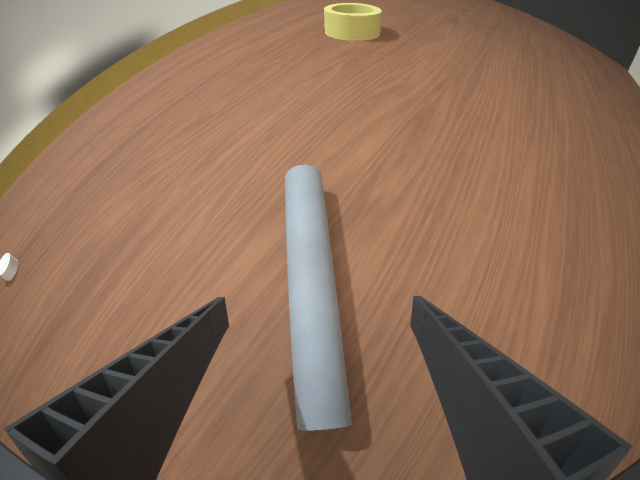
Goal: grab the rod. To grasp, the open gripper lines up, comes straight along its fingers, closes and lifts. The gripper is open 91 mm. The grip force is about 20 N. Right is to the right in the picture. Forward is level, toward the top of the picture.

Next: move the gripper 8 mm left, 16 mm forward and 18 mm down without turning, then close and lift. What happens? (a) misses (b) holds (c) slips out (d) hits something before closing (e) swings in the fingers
c

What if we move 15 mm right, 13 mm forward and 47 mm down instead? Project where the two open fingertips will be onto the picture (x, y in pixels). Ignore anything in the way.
(274, 315) and (413, 313)

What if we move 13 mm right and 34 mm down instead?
(266, 330) and (419, 327)

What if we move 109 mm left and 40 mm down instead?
(113, 319) and (221, 331)

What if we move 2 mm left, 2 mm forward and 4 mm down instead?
(226, 310) and (405, 310)

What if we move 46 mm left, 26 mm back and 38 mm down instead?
(175, 365) and (320, 376)

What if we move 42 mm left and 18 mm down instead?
(172, 317) and (327, 324)

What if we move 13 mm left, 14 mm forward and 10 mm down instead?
(213, 292) and (380, 292)

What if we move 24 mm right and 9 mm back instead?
(273, 330) and (459, 323)
